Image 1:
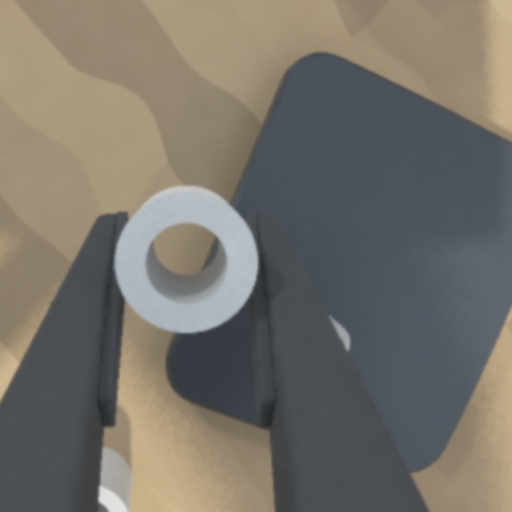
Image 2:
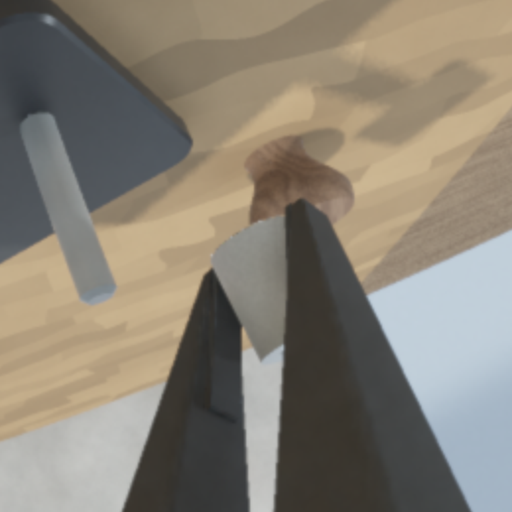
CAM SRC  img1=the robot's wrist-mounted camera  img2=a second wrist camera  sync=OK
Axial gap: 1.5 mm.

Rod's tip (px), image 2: [100, 299]
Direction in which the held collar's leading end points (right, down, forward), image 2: [-0.44, -0.81, 0.39]
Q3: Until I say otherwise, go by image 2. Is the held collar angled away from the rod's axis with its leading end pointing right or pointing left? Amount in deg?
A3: Left, 1.9 deg
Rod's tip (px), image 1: [330, 346]
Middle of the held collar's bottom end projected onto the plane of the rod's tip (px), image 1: [185, 241]
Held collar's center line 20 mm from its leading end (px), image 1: [186, 261]
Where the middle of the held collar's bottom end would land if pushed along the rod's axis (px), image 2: [250, 233]
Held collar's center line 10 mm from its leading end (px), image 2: [277, 286]
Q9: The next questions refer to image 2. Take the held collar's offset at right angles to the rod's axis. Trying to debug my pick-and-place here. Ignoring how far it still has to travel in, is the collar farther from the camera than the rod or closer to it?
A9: Closer
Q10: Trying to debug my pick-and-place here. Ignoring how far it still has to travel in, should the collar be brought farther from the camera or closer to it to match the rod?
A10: Farther
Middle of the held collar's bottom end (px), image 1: [186, 242]
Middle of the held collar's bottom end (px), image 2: [253, 240]
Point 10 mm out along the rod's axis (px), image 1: [347, 363]
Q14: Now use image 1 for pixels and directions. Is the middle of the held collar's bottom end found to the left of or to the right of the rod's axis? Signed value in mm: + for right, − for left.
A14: -24.6
